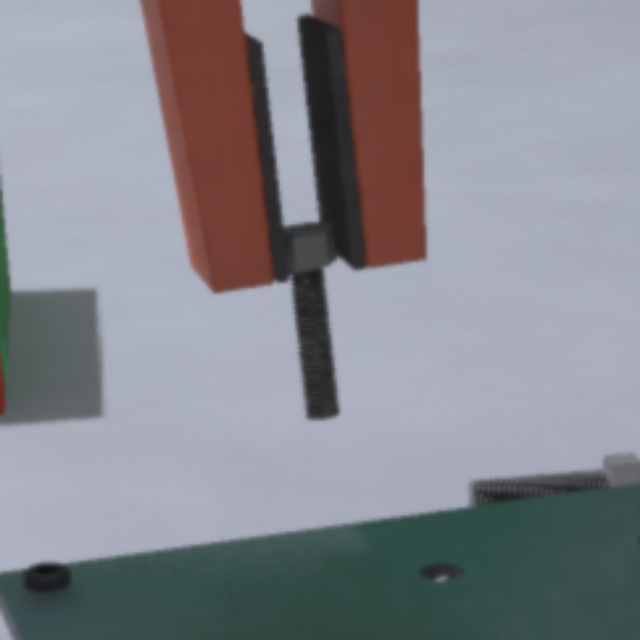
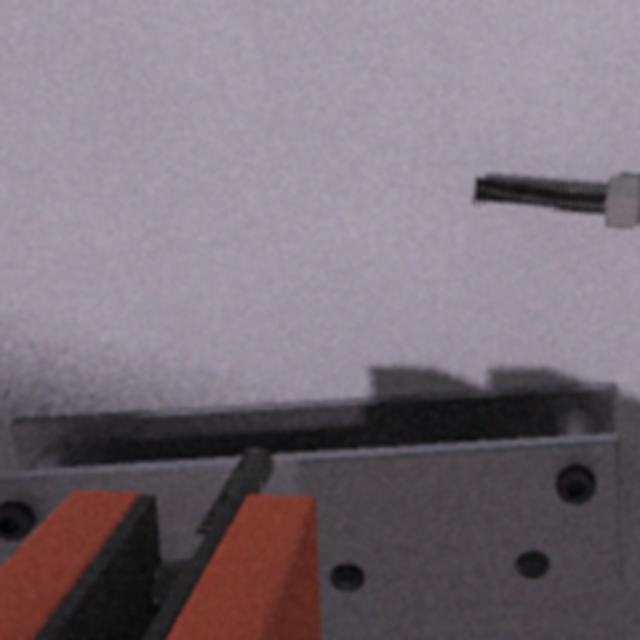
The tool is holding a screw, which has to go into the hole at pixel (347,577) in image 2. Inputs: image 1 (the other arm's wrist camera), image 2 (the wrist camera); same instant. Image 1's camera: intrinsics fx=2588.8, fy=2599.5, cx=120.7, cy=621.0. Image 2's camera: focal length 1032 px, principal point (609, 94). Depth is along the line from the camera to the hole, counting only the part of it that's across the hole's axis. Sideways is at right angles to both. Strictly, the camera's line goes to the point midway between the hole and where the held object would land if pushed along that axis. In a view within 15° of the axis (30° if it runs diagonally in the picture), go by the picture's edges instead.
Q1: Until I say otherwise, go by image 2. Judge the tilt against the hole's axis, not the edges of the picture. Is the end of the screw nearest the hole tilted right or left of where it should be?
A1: right
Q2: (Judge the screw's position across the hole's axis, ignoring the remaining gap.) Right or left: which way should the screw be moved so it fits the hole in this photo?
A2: right
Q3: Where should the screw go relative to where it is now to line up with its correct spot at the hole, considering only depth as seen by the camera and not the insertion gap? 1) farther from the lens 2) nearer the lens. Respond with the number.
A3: 1
